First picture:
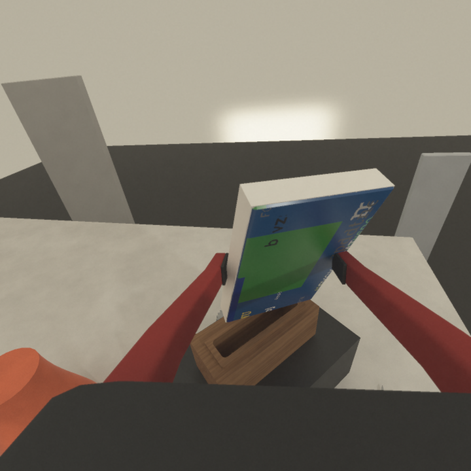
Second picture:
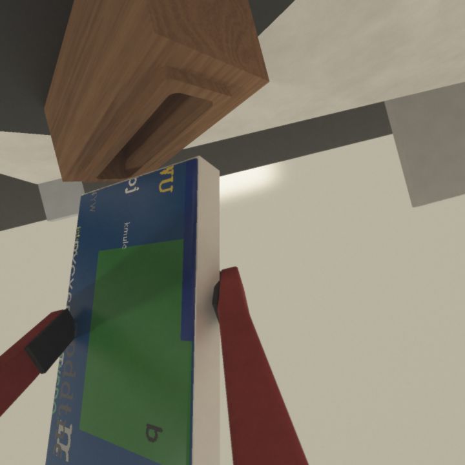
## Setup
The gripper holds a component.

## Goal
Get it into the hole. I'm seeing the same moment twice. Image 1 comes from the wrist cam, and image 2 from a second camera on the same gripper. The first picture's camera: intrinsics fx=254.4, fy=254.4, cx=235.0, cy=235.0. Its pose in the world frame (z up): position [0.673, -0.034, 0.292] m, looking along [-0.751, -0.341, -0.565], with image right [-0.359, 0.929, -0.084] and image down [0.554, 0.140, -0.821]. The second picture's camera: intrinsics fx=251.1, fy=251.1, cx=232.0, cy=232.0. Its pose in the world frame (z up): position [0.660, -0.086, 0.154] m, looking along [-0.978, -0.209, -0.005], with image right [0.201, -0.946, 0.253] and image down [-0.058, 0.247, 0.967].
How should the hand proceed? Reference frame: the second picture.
Tilt the component's tail end 17 deg right and 9 deg farther from the camera, pivoting on its tip. Turn it 18 deg counterclockwise, as seen from its tail end. Shift the component 4.3 mm right and 14.2 mm closer to the camera. Then slide it straight in.

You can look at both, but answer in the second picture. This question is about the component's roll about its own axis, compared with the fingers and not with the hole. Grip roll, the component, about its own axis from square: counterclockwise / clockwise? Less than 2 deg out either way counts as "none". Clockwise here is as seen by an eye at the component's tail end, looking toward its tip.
counterclockwise
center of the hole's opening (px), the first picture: [257, 321]
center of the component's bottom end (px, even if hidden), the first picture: [267, 301]
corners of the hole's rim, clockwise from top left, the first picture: [211, 341], [284, 292], [299, 303], [224, 359]
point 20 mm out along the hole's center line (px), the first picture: [256, 306]
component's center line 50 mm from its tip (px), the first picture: [282, 270]
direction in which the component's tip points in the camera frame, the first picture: [-0.12, 0.64, 0.76]
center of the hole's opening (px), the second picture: [143, 148]
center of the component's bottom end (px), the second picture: [143, 184]
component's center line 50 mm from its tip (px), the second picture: [135, 286]
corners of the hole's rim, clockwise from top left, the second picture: [172, 90], [216, 102], [128, 178], [94, 179]
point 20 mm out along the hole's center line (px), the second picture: [154, 191]
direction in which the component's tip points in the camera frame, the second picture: [-0.01, -0.97, 0.23]
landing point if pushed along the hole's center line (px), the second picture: [137, 161]
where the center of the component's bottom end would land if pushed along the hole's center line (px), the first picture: [267, 310]

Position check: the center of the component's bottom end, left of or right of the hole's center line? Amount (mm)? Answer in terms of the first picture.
right, 9.1 mm

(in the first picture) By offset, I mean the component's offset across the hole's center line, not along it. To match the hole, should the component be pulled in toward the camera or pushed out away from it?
Pulled in

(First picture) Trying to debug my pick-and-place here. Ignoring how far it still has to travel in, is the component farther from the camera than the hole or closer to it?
Farther
